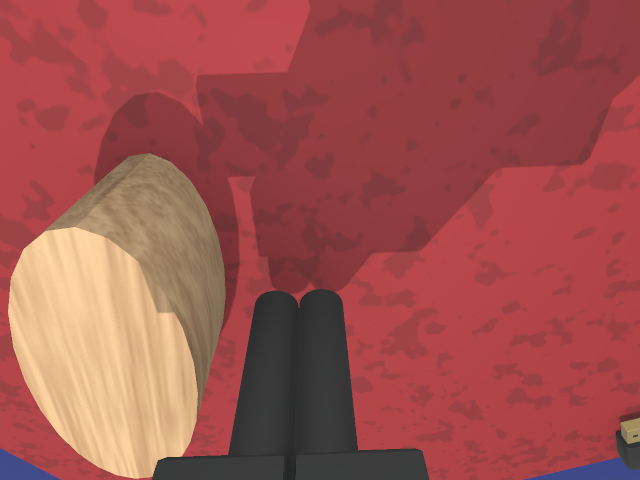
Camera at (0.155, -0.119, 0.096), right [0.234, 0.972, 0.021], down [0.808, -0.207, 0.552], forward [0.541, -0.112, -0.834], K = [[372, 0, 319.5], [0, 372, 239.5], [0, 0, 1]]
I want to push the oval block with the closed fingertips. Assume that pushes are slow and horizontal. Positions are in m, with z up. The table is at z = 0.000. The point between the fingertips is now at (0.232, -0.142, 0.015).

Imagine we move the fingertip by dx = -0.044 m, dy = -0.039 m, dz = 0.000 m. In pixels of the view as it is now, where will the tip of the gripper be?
(98, 219)

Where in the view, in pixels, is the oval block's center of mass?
(141, 331)

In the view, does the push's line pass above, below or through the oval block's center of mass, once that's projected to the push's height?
Above it

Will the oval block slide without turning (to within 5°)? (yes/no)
no

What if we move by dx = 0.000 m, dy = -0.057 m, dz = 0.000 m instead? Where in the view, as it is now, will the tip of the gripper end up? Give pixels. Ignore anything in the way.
(125, 348)

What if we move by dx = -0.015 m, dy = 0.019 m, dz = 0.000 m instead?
(353, 262)
